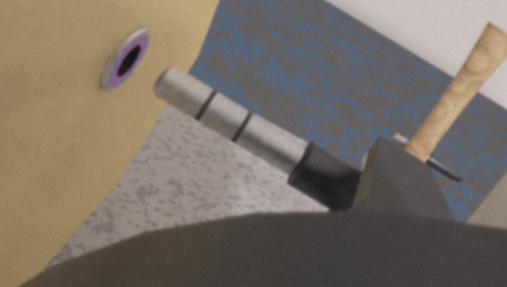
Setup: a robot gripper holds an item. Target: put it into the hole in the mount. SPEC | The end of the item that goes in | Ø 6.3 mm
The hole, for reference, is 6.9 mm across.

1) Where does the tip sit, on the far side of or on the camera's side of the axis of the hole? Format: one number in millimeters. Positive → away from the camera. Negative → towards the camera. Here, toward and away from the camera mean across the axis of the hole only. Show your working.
Tip at [159, 77], hole at [129, 60]
Gap along the axis ≈ 6.3 mm
Pushed straight in, it lands at [128, 59]
Its miss has a component of 1.1 px towards the camera
Scale that way ≈ 1.78 px/mm
Offset = 1.1 / 1.78 = 0.6 mm
=> -0.6

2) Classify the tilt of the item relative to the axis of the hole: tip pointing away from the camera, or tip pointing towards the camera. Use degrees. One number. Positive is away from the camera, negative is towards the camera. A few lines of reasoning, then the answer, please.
If it were straight, the item would be seen about 76° from end-on
It's seen about 83° from end-on
Its tail end leans 83 - 76 = 7° away from the camera, so its tip points towards the camera
=> -7

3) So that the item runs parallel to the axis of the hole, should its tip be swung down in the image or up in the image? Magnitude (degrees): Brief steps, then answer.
Tip at [159, 77]
30 mm back along its center line: [300, 162]
If it were straight, that would be at [303, 161]
The difference has a component of 2.3 px down in the image
At about 5.44 px/mm, that's 2.3 / 5.44 = 0.4 mm
Its tail end leans asin(0.4 / 30) = 1° that way, so its tip points up in the image
=> Down, 1°
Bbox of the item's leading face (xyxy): [152, 67, 167, 88]
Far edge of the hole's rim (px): [134, 63]
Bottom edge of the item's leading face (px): [152, 88]
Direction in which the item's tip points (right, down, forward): [-0.83, -0.54, -0.17]
